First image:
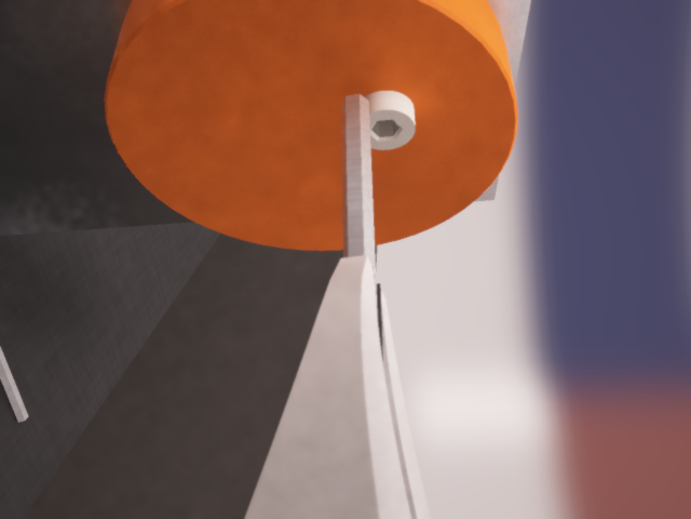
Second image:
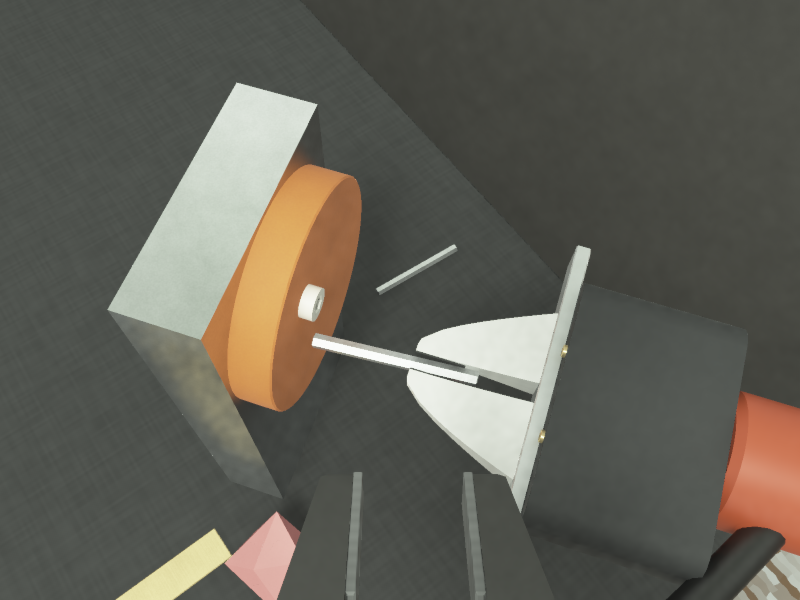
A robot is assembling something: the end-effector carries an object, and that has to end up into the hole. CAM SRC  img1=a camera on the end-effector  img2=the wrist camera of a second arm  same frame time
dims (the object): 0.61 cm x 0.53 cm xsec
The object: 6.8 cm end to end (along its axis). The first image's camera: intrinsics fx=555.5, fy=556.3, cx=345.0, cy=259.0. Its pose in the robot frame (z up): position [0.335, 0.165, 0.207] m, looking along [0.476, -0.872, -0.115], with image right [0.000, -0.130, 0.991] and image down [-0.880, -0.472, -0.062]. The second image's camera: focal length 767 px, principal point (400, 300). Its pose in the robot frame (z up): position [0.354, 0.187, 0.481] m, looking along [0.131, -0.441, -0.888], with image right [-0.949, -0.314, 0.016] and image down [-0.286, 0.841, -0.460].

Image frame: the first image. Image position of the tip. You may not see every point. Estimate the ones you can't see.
(355, 101)

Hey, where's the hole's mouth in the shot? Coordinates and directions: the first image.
(385, 130)

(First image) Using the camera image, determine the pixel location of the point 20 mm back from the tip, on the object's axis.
(357, 180)

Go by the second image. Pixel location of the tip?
(313, 340)

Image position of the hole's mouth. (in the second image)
(318, 304)

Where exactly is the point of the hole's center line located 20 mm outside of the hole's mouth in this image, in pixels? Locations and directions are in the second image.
(364, 319)

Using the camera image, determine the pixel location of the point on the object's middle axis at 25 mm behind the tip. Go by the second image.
(373, 354)

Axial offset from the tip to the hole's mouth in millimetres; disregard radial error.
2.4 mm

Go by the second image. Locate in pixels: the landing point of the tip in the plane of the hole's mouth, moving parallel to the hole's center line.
(307, 338)

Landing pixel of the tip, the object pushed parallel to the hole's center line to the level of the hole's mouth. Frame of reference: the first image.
(354, 93)

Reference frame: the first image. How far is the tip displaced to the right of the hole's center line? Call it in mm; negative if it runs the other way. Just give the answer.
-6.7

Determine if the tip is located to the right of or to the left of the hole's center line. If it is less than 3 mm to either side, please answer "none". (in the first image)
left

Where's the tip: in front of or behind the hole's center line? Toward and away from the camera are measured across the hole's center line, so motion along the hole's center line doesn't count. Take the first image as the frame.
in front

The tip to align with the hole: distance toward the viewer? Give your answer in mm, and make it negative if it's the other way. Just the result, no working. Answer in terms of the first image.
-12.4

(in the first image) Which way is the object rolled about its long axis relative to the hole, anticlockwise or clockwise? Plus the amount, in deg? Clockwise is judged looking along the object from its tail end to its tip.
6° anticlockwise

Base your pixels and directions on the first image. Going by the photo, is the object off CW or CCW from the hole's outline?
It's off 6° CCW.

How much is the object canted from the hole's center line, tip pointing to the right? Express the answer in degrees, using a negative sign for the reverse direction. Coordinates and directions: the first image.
-1

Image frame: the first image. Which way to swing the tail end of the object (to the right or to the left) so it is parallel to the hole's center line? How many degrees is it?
1° left

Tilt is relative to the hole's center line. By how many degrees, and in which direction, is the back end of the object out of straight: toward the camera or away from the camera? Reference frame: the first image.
4°, away from the camera
